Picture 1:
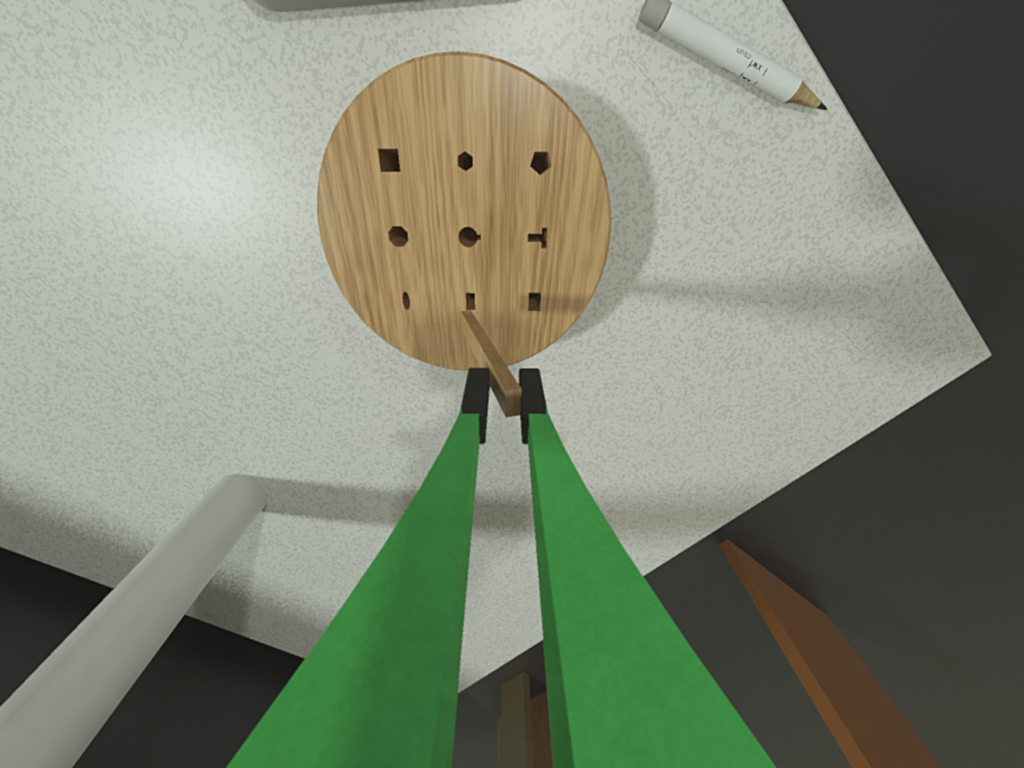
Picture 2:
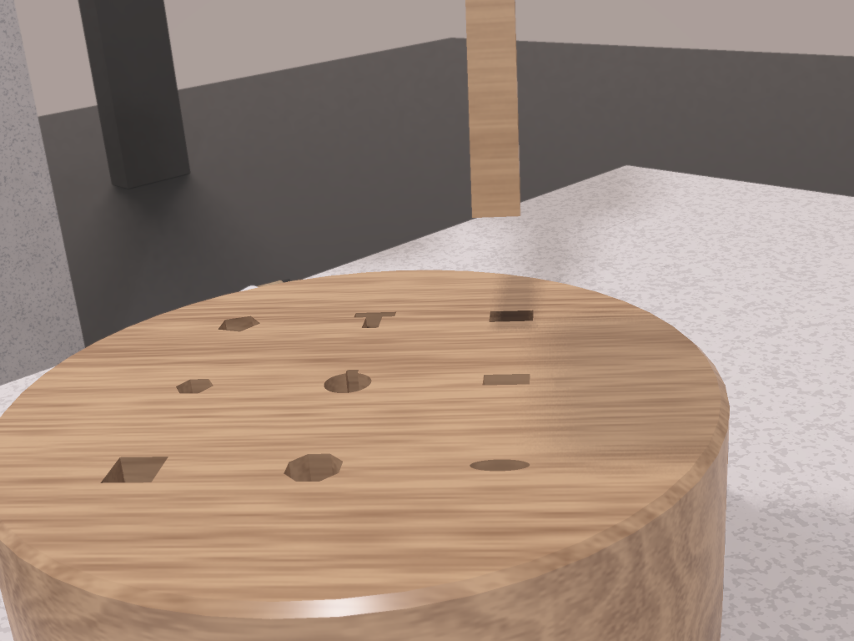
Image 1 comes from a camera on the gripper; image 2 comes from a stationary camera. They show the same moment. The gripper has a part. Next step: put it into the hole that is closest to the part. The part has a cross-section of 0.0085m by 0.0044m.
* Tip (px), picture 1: (466, 320)
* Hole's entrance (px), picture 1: (470, 301)
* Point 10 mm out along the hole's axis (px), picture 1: (468, 306)
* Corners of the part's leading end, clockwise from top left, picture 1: (460, 311), (470, 310), (471, 329), (461, 329)
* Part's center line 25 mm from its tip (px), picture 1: (477, 340)
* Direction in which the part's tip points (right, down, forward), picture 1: [-0.27, -0.47, 0.84]
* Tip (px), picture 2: (496, 216)
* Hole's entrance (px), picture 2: (506, 379)
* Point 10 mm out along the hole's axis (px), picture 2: (504, 330)
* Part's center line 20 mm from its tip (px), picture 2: (493, 103)
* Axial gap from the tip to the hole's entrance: 31.8 mm
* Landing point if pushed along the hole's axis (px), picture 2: (504, 377)
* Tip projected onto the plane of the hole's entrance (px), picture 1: (471, 300)
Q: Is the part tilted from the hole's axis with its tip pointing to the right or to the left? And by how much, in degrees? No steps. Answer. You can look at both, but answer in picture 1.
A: 15° left
